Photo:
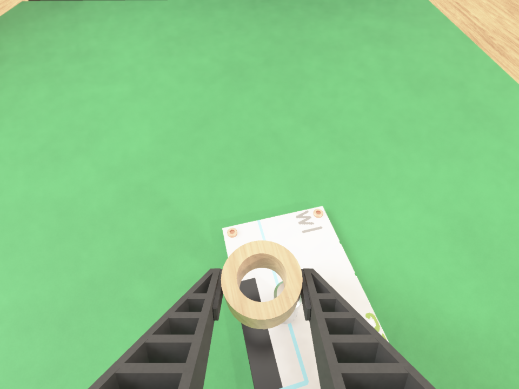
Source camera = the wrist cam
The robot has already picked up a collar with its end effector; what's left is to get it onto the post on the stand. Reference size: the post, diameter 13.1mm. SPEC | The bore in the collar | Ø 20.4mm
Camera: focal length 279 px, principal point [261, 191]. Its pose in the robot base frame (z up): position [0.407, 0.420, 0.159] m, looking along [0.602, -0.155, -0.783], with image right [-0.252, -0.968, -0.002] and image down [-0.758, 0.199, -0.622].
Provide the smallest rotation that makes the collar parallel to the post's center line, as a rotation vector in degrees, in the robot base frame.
[0, 0, 0]

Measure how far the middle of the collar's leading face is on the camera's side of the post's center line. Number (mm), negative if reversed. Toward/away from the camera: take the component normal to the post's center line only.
-0.1

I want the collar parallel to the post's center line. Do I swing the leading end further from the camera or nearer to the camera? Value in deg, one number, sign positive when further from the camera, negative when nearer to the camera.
0

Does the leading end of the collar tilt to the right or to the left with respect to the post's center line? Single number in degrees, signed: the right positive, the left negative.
0

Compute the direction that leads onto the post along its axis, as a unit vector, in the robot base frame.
[0.00, 0.00, -1.00]

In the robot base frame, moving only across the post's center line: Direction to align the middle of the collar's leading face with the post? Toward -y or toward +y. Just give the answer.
-y

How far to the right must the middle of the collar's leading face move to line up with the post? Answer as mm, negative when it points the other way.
+11.9

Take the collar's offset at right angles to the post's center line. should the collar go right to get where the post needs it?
yes

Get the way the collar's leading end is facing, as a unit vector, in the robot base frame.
[-0.01, 0.00, -1.00]
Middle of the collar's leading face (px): [262, 289]
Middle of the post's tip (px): [288, 293]
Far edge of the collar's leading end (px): [266, 255]
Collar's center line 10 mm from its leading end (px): [261, 280]
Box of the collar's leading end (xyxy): [225, 255, 298, 329]
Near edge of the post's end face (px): [287, 305]
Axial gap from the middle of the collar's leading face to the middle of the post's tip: 0.3 mm
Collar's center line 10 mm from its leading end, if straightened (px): [261, 281]
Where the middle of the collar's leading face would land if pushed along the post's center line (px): [262, 289]
